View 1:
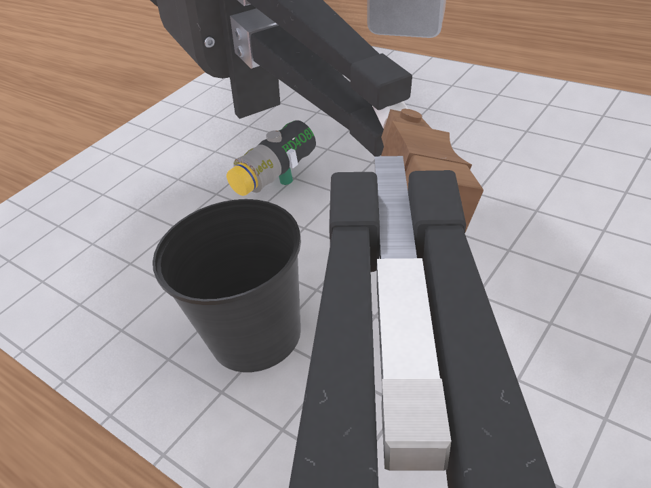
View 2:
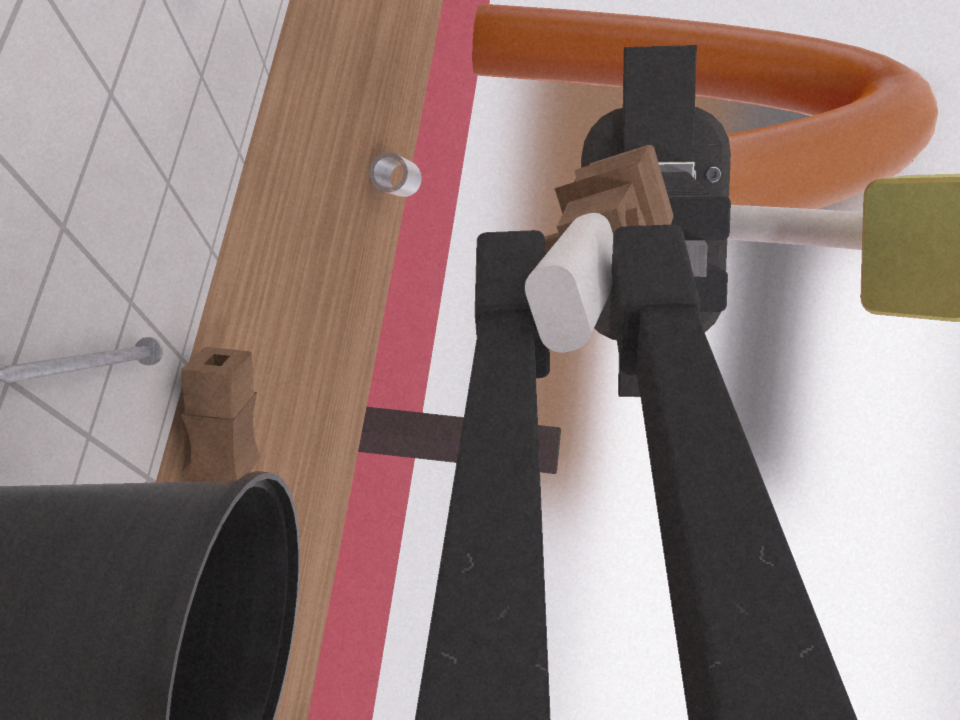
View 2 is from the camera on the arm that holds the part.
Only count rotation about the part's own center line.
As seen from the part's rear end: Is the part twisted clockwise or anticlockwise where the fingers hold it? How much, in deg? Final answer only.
anticlockwise, 16.6°
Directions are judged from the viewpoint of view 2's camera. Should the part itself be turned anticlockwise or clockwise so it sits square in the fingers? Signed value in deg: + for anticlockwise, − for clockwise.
-16.6
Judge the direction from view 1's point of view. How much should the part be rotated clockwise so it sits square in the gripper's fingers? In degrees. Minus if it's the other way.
-16.6
